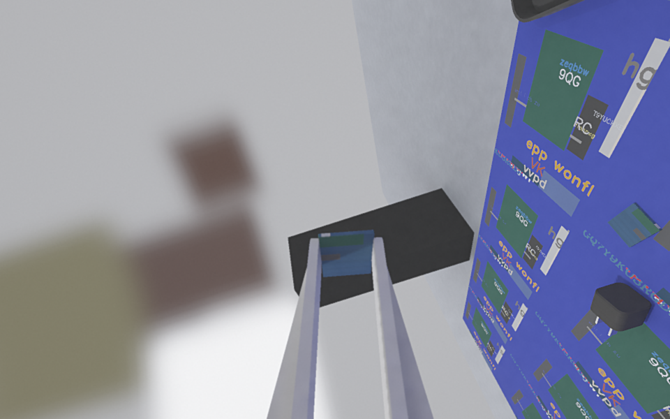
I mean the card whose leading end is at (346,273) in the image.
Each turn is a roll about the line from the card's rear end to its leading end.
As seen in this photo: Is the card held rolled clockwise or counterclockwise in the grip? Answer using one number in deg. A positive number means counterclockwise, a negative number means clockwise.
4
